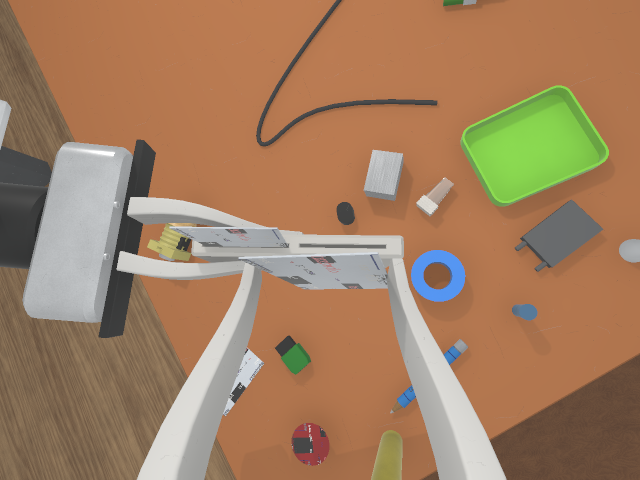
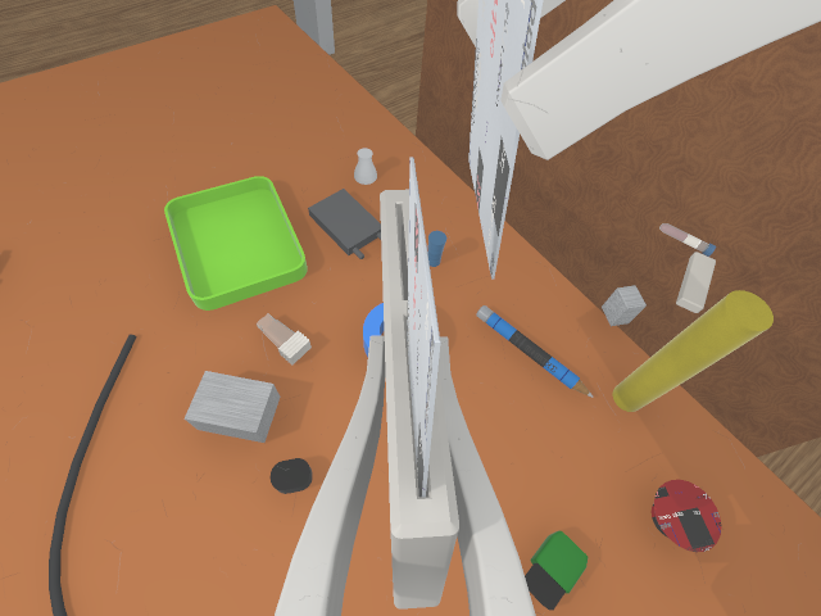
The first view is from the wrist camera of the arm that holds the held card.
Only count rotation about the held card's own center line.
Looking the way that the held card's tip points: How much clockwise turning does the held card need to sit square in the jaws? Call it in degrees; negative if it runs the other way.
-0.6
